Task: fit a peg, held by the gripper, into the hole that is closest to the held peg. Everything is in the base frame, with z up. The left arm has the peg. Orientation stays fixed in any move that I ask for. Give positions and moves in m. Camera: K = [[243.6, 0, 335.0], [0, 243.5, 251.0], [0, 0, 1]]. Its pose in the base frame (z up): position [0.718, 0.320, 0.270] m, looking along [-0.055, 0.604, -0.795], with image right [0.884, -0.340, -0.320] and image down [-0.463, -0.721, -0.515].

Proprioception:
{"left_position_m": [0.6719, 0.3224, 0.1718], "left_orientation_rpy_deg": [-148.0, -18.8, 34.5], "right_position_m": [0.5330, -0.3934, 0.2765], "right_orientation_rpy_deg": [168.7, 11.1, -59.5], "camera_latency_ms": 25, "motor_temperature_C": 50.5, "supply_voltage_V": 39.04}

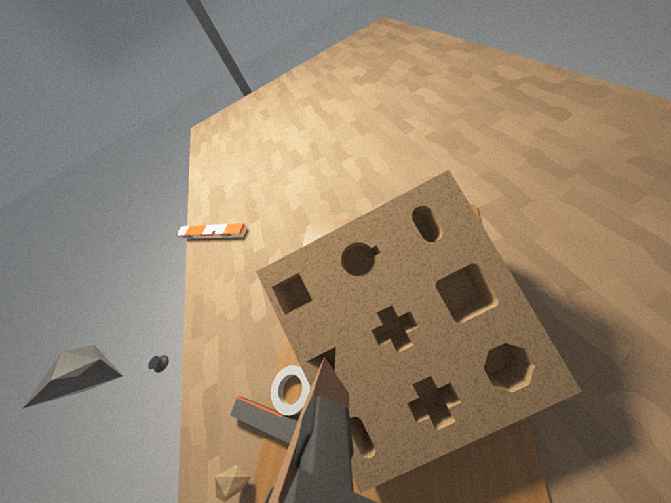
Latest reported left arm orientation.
[-148.0, -18.8, 34.5]
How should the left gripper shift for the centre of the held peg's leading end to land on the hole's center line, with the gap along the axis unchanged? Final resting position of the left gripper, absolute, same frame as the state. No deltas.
[0.6645, 0.3220, 0.1716]
